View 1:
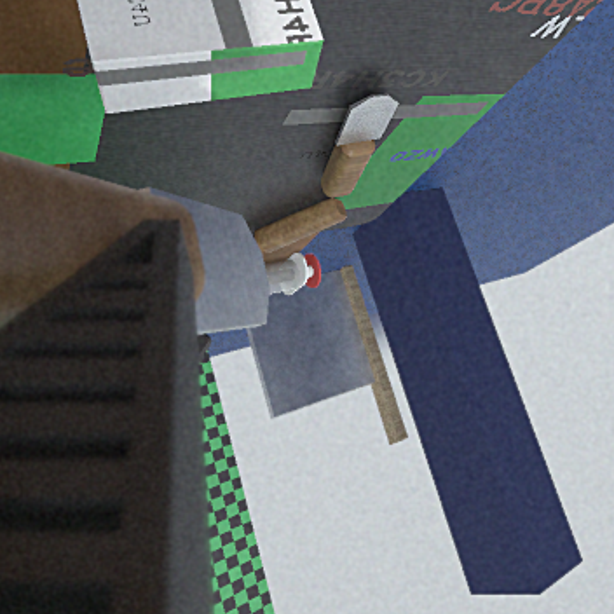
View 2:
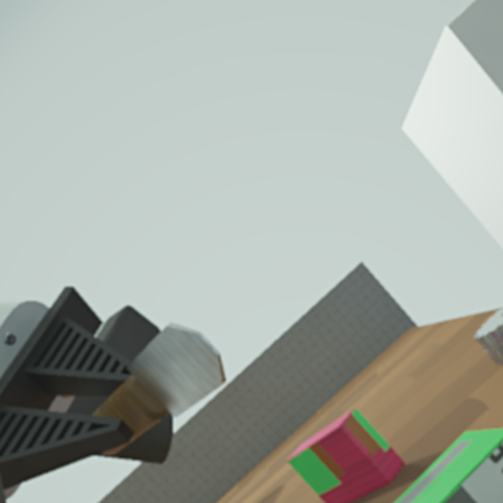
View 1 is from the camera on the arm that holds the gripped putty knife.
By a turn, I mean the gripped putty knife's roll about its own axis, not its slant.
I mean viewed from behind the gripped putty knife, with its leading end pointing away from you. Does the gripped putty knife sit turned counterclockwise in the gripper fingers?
Yes

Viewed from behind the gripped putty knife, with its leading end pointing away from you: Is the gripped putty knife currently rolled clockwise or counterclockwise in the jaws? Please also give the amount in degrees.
Counterclockwise, 16 degrees

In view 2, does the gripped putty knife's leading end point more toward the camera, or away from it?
Toward
